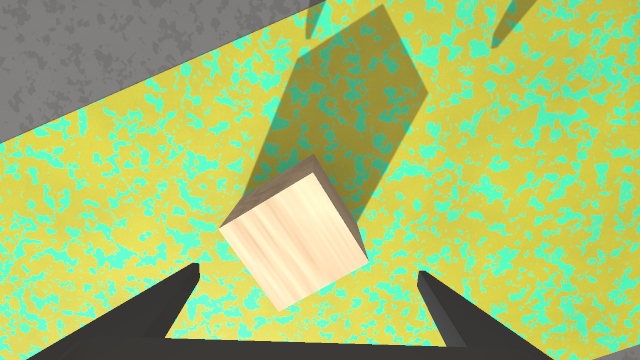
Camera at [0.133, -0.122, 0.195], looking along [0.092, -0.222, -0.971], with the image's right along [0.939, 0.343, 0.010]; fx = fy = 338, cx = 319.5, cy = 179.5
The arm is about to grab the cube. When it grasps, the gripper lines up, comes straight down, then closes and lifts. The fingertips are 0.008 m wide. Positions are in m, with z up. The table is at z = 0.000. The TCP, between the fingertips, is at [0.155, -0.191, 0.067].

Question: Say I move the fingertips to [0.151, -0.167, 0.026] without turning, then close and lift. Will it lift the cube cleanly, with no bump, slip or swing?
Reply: No.

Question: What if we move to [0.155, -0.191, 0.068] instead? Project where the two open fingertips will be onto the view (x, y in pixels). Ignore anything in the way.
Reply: [198, 272] and [418, 280]

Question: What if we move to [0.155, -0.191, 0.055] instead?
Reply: [207, 258] and [410, 265]

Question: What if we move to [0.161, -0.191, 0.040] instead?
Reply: [229, 248] and [414, 254]

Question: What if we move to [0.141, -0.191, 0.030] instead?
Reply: [198, 227] and [374, 233]
